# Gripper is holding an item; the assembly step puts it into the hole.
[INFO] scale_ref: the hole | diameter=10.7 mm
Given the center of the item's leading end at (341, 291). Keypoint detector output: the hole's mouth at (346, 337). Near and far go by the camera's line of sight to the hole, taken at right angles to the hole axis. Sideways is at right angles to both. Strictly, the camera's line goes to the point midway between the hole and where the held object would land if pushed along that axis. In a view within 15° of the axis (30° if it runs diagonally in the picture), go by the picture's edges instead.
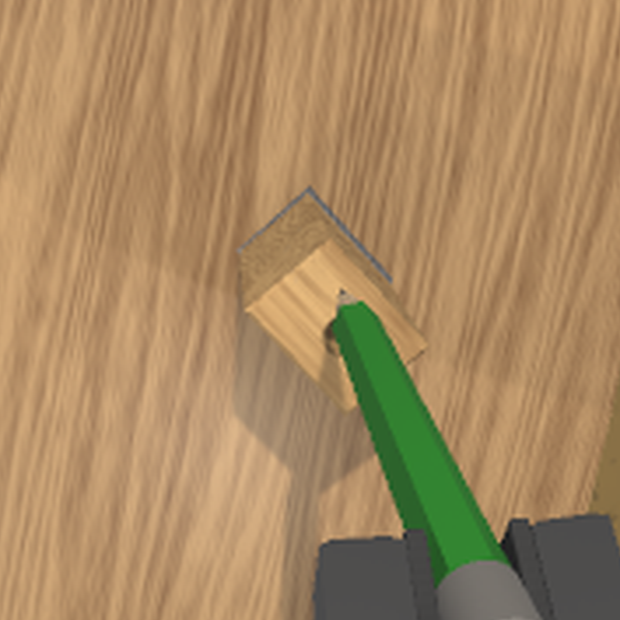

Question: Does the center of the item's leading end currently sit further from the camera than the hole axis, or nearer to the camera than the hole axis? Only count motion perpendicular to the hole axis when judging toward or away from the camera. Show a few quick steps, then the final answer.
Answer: Leading end at (341, 291), hole at (346, 337)
Gap along the axis ≈ 13.9 mm
Pushed straight in, it lands at (334, 274)
Its miss has a component of 62.4 px nearer to the camera
Scale that way ≈ 3.94 px/mm
Offset = 62.4 / 3.94 = 15.8 mm
Final answer: nearer
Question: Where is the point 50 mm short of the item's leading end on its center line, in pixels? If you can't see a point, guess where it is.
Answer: (376, 370)
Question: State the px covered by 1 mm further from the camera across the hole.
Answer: 3.9
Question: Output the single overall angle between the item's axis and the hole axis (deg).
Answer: 0 degrees
